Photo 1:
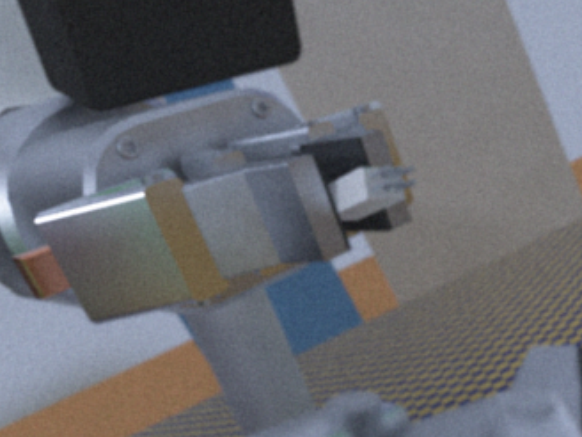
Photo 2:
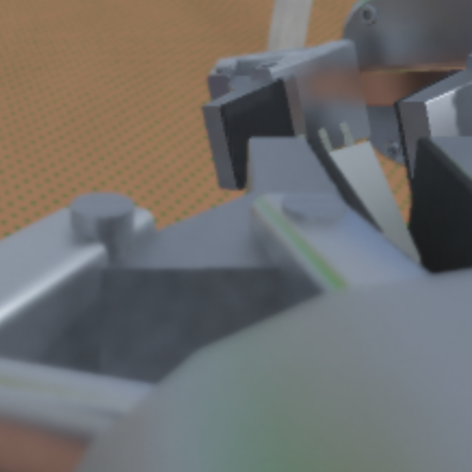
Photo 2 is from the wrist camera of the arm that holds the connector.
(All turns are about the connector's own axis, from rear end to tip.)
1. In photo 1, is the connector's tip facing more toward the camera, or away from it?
Toward

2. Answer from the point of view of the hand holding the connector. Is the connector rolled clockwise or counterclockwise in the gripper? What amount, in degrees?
Counterclockwise, 19.7°
